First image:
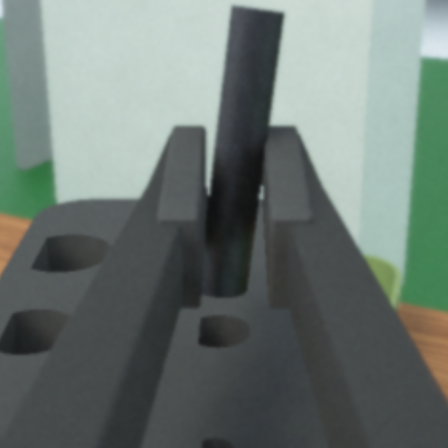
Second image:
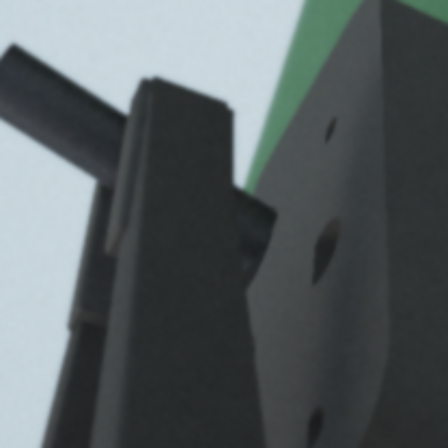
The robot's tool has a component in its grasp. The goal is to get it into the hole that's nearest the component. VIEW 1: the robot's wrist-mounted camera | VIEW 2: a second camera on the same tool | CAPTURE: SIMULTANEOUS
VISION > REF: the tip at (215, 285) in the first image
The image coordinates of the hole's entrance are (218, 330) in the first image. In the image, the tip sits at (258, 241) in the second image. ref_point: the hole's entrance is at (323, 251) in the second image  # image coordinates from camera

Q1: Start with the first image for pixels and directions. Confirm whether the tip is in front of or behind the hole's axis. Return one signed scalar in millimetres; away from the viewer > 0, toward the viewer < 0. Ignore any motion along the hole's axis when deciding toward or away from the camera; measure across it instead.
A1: -3.3
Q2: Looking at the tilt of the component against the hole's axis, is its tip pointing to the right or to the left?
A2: Left
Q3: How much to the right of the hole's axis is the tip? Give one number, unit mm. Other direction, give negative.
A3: -0.4
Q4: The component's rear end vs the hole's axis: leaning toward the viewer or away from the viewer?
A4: Away
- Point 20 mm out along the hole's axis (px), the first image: (217, 223)
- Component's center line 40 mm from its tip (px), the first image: (246, 40)
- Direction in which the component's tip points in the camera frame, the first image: [-0.12, 0.96, 0.25]
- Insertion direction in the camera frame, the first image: [0.00, 0.94, 0.35]
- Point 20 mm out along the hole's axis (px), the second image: (201, 200)
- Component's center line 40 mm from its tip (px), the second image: (23, 91)
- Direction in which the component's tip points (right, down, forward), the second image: [0.83, 0.54, 0.11]
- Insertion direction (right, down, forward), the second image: [0.91, 0.40, 0.14]
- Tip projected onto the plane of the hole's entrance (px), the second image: (321, 267)
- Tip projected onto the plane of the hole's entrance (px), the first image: (216, 340)
